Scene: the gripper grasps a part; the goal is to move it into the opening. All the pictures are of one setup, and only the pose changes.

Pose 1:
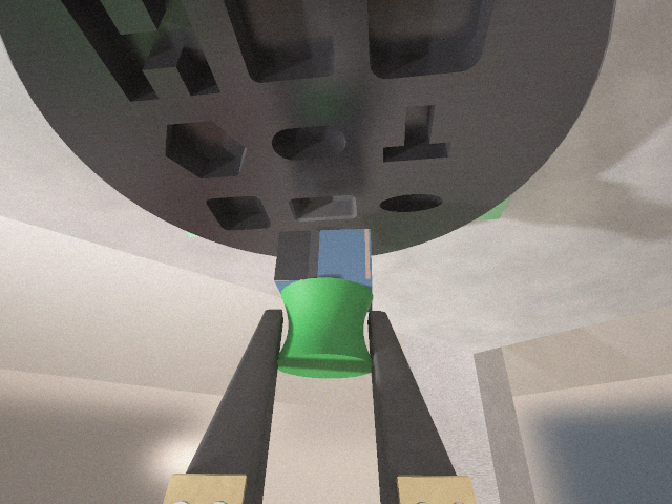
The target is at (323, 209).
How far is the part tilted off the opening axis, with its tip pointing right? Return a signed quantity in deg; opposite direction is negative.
1
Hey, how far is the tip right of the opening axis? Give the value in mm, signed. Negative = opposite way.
3
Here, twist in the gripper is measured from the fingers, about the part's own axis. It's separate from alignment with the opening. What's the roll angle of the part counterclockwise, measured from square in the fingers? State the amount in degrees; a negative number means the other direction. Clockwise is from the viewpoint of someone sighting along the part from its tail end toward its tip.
7
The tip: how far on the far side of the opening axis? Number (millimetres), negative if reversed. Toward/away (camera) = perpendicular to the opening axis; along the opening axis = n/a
0
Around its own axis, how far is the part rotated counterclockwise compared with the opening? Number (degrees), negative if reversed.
-1
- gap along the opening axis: 11 mm

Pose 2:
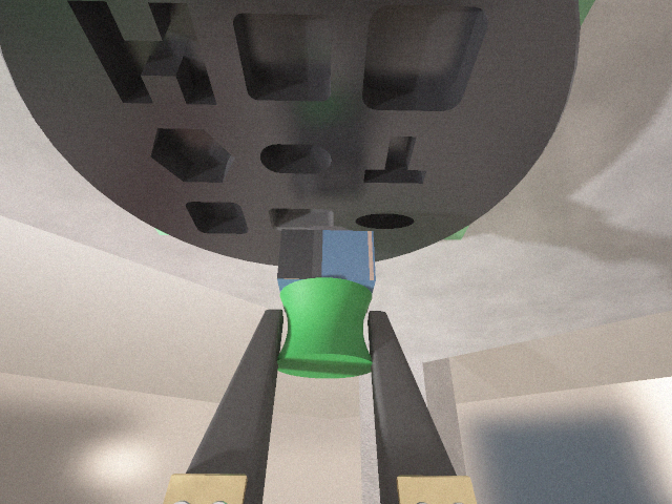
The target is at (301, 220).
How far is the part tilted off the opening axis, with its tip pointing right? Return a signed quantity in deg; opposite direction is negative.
0
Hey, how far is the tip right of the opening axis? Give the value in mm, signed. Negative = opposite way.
11
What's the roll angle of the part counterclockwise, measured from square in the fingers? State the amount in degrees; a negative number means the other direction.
0
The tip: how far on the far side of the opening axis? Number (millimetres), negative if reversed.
-8
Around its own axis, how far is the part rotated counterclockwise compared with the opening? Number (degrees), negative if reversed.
-1
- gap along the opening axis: 10 mm

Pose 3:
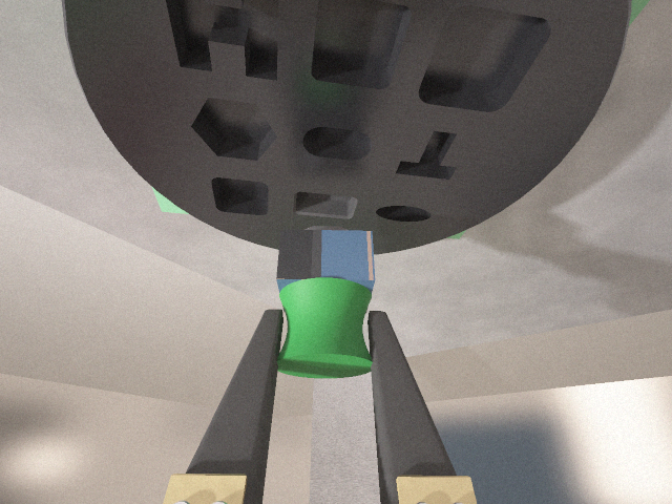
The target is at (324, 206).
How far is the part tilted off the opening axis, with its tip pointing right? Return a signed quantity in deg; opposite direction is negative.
0
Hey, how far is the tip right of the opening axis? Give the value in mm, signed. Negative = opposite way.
1
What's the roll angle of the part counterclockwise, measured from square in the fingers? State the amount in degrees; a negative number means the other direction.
0
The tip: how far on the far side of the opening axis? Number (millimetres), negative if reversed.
-6
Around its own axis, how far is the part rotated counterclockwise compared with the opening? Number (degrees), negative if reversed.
7
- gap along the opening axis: 17 mm

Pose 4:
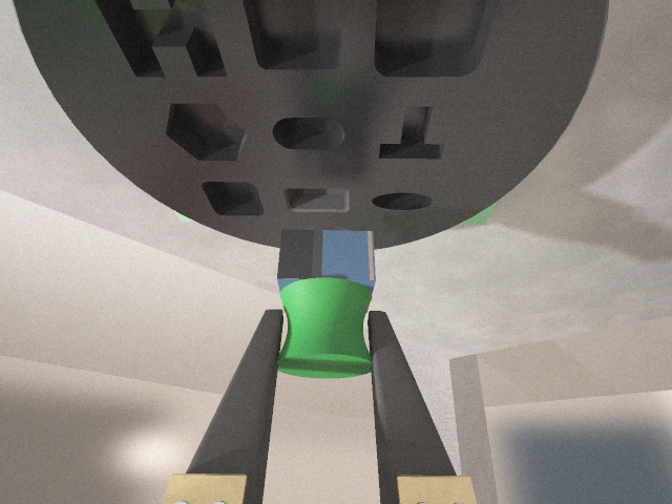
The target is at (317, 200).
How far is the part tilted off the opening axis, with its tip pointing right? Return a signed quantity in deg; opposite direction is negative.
-2
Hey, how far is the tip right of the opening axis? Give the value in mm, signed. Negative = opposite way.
5
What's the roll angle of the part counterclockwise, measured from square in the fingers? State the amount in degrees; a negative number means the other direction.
0
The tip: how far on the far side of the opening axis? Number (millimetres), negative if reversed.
-1
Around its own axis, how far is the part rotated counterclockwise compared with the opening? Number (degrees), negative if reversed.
-4
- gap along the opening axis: 16 mm

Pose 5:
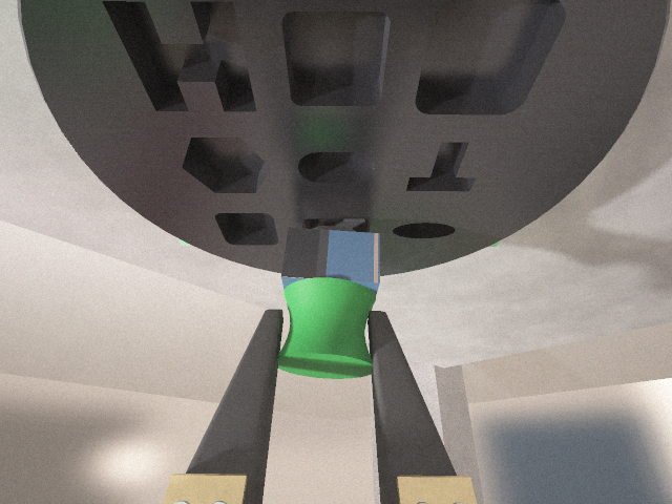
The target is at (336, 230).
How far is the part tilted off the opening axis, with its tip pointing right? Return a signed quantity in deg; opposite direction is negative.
3
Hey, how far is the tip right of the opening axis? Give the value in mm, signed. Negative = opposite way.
-1
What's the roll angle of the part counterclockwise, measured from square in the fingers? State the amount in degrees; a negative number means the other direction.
0
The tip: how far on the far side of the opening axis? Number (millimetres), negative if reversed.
-2
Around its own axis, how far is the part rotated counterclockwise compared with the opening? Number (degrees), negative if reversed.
-2
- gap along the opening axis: 2 mm

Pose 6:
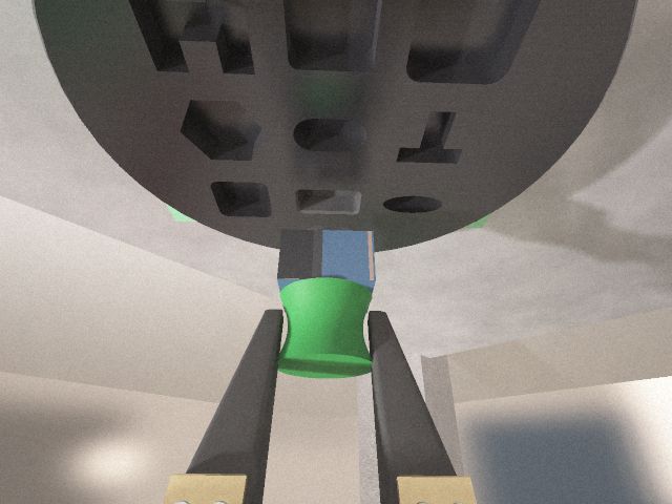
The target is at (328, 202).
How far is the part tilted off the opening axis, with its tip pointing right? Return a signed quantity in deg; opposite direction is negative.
0
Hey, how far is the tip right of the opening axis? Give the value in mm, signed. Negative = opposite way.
0
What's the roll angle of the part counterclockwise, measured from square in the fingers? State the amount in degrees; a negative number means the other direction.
0
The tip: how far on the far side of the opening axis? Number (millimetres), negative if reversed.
0
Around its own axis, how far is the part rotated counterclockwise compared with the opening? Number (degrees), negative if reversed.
0
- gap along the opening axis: 15 mm

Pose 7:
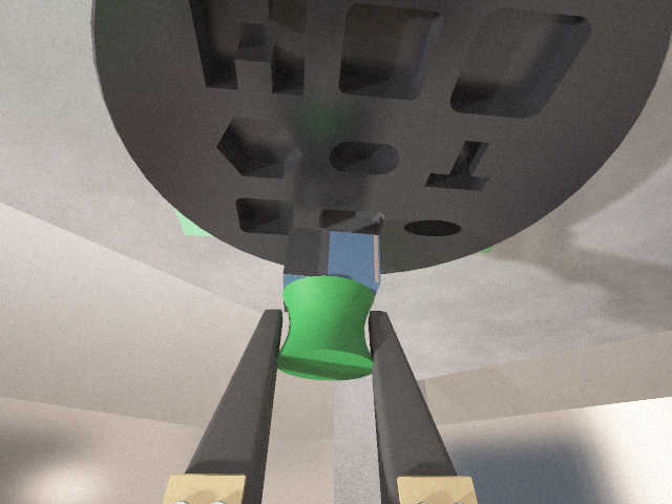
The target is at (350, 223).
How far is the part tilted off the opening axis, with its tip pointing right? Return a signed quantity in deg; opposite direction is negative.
2
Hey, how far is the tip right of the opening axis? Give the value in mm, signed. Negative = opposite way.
-8
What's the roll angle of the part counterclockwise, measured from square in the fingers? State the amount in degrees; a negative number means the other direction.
-4
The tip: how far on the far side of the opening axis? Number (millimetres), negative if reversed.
-3
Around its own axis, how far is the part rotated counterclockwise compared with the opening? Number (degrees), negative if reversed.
0
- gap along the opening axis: 8 mm

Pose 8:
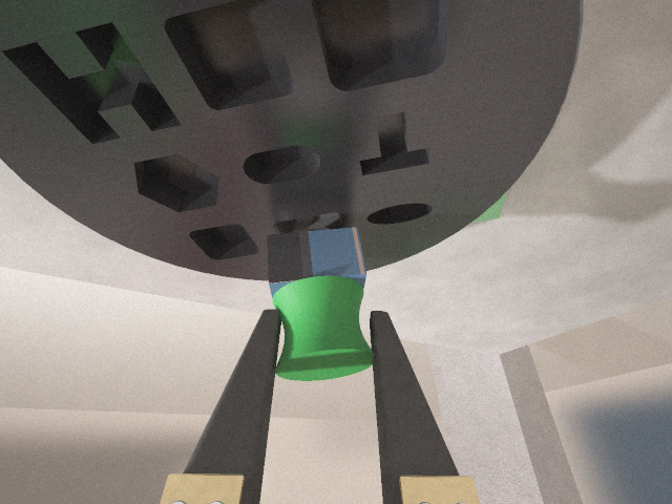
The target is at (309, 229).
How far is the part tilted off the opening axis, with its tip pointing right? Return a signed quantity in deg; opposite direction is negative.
-4
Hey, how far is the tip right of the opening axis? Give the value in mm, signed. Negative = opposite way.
1
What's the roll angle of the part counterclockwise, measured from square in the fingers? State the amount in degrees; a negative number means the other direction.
0
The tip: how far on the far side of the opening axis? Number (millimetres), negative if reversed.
2
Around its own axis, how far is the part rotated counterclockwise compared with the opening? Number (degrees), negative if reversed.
-13
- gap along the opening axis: 1 mm
